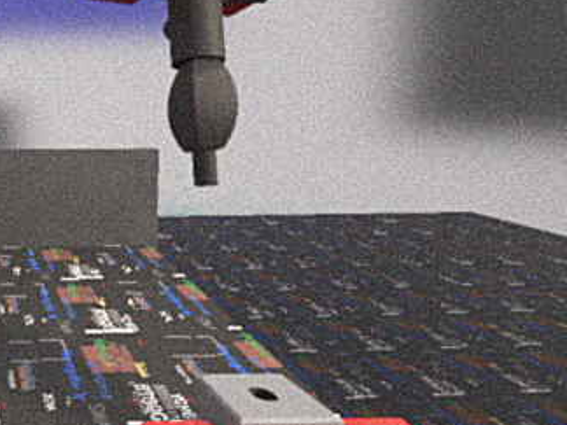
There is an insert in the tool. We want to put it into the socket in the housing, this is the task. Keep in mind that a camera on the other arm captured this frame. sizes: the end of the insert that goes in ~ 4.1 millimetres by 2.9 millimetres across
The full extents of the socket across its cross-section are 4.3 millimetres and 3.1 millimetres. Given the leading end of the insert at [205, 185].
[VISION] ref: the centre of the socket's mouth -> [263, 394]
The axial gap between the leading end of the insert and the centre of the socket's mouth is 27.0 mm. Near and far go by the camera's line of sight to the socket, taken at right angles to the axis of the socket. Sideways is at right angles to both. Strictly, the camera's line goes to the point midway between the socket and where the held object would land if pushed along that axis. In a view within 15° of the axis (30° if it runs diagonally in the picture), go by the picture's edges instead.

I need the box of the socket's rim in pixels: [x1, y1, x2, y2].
[248, 387, 278, 401]

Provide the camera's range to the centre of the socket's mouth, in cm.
8.6 cm

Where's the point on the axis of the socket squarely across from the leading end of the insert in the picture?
[258, 188]

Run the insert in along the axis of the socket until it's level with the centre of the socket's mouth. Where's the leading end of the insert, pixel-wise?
[209, 376]

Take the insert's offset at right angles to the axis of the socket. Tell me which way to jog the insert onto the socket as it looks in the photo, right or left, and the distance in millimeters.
Right, 7 millimeters

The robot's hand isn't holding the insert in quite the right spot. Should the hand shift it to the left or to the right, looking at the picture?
It should shift it to the right.

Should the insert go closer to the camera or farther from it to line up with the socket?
Closer

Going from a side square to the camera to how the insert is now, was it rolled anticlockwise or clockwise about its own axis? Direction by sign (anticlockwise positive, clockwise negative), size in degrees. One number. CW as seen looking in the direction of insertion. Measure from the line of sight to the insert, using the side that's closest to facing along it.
+24

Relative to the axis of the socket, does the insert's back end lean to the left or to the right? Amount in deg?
left, 3 degrees

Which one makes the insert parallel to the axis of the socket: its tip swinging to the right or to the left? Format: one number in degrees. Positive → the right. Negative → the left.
-3

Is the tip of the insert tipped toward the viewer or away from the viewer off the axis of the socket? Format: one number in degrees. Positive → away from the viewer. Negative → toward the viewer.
-6
